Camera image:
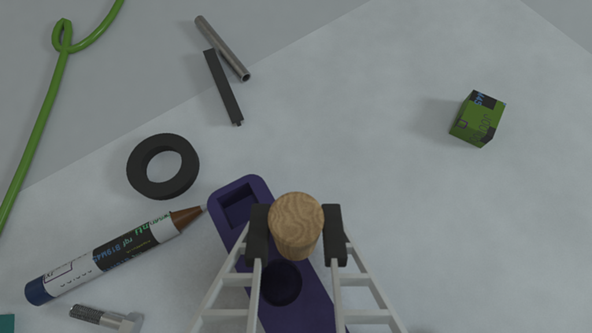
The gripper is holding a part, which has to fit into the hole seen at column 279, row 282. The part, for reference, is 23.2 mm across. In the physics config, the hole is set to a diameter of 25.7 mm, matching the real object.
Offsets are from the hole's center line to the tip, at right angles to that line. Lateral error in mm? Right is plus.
9.2 mm
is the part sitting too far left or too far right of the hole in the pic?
too far right
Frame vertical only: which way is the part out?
Toward the top
